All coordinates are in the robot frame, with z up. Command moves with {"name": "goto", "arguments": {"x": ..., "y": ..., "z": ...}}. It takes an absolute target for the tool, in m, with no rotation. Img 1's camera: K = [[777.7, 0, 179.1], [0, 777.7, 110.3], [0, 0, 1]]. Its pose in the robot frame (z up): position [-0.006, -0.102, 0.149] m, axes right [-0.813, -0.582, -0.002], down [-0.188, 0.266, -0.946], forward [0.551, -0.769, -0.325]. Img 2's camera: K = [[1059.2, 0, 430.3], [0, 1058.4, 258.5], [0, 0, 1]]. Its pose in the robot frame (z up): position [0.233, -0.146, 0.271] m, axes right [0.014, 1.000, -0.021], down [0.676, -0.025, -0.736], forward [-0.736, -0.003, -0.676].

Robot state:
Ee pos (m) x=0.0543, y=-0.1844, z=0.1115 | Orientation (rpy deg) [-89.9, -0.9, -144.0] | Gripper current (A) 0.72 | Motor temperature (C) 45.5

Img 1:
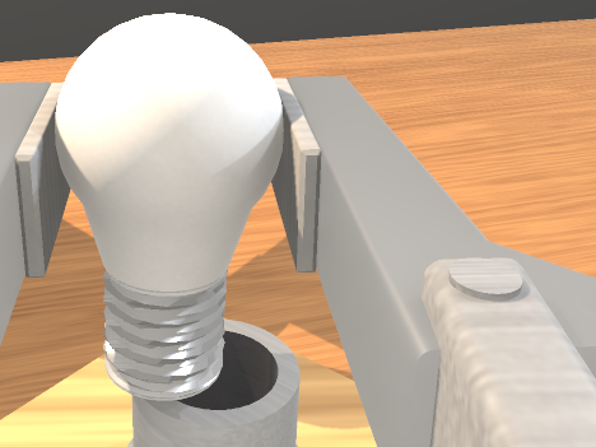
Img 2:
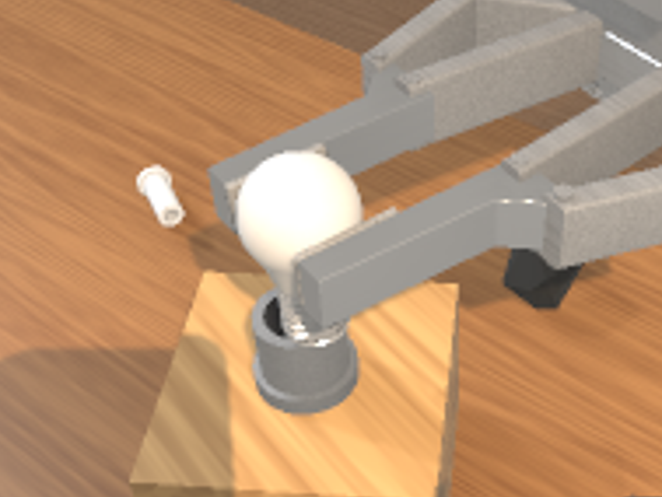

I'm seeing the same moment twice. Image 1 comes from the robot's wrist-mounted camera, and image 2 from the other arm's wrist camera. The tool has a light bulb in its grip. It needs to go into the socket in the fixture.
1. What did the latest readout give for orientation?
[-89.9, -0.9, -144.0]
